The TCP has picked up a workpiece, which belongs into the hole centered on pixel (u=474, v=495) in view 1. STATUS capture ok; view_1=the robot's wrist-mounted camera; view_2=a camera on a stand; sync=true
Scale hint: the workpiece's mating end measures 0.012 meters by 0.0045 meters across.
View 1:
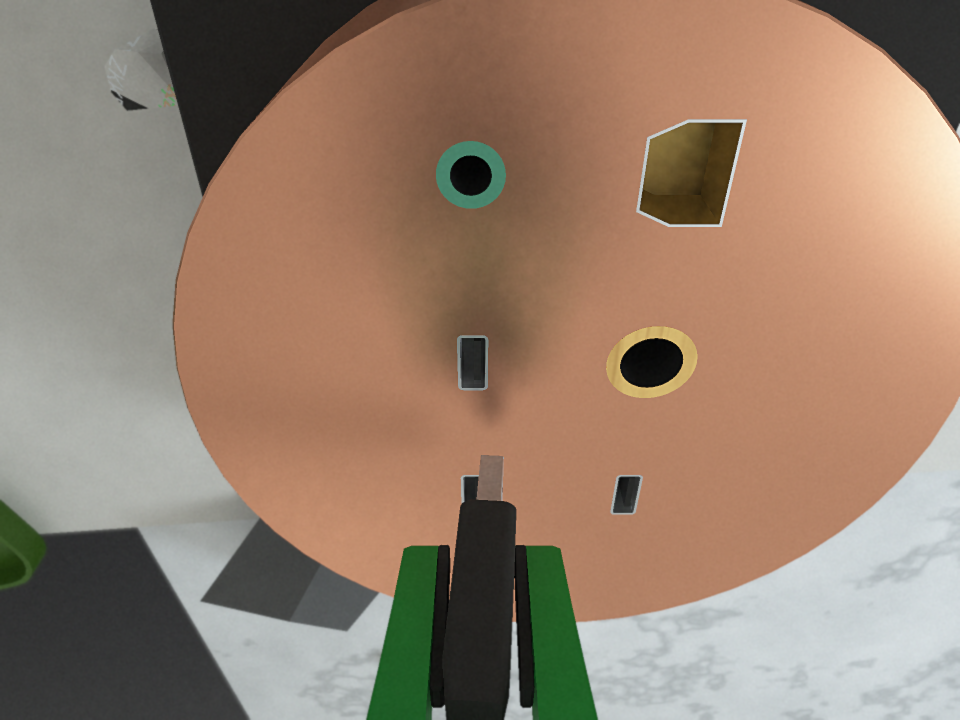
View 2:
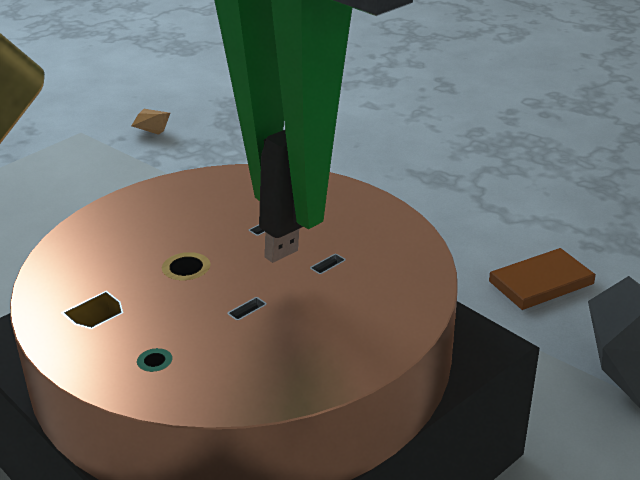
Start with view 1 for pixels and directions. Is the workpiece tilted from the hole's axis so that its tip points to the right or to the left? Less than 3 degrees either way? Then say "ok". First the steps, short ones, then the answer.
Tip at (492, 475)
30 mm back along its center line: (481, 614)
If it were straight, that would be at (494, 610)
The difference has a component of 12.6 px to the left
At about 6.09 px/mm, that's 12.6 / 6.09 = 2.1 mm
Its rear end leans asin(2.1 / 30) = 4° that way, so its tip points to the right
Final answer: Right

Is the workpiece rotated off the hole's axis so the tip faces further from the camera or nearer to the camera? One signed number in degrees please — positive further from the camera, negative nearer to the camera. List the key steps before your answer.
Tip at (492, 475)
30 mm back along its center line: (481, 614)
If it were straight, that would be at (494, 610)
The difference has a component of 4.3 px further from the camera
At about 3.47 px/mm, that's 4.3 / 3.47 = 1.2 mm
Its rear end leans asin(1.2 / 30) = 2° that way, so its tip points nearer to the camera
Final answer: -2

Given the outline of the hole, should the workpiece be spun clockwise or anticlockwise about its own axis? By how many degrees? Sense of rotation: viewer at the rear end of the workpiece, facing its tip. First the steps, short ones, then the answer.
Across its tip, its midline runs from (480, 474) to (503, 475)
Matched to the hole, that would run from (480, 474) to (503, 475)
So it's rolled about 0°
Final answer: 0 degrees

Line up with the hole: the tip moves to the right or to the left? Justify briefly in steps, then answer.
Tip at (492, 475), hole at (474, 495)
Gap along the axis ≈ 11.3 mm
Pushed straight in, it lands at (491, 435)
Its miss has a component of 17.2 px to the right
Scale that way ≈ 4.52 px/mm
Offset = 17.2 / 4.52 = 3.8 mm
Final answer: Left

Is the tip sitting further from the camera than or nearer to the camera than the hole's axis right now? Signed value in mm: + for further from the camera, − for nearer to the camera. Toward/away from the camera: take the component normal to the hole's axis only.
-18.7

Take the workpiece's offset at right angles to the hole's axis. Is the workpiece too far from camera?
No
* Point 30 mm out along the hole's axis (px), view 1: (472, 613)
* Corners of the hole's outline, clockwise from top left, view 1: (463, 476), (484, 476), (484, 512), (464, 512)
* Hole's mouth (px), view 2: (328, 263)
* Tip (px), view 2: (281, 254)
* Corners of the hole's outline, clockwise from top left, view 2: (311, 267), (335, 254), (344, 259), (320, 273)
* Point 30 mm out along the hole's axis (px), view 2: (327, 193)
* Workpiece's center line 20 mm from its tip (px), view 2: (283, 206)
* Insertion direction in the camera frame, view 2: [0.01, 0.83, 0.55]
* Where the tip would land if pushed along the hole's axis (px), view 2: (282, 280)
